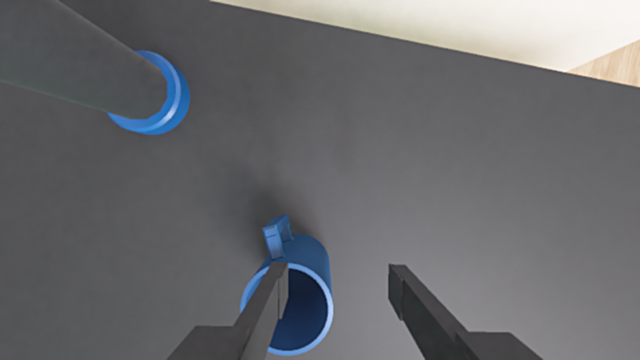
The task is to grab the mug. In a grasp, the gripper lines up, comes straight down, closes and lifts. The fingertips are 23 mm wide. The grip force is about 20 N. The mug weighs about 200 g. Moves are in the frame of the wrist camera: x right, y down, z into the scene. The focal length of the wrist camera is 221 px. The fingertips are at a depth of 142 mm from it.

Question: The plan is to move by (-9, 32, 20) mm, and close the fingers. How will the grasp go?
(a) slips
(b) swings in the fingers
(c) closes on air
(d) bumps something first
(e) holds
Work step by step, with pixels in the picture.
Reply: Open fingertips: (280, 311) and (367, 313)
Their height above the table: 98 mm
Way in: clear.
Between the pads: nothing. They close 8 mm short of it.
Answer: c
